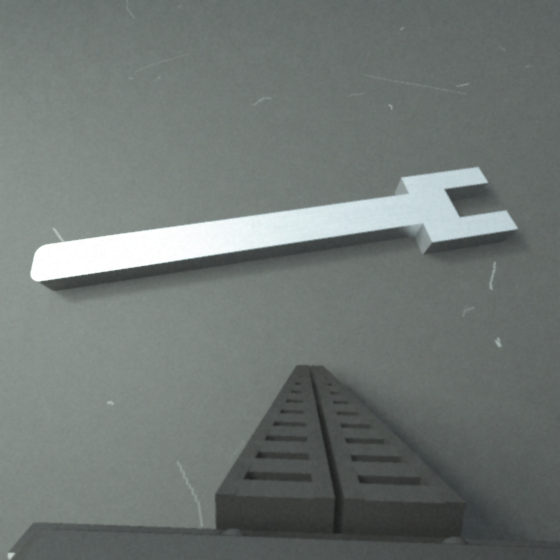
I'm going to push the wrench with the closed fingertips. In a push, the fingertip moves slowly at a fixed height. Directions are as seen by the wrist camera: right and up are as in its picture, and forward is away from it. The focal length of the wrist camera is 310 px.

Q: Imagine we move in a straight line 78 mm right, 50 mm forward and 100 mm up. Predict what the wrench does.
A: It slides, and turns counterclockwise by about 20° (seen from above).

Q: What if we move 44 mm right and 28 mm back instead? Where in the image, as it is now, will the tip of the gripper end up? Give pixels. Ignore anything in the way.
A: [470, 414]
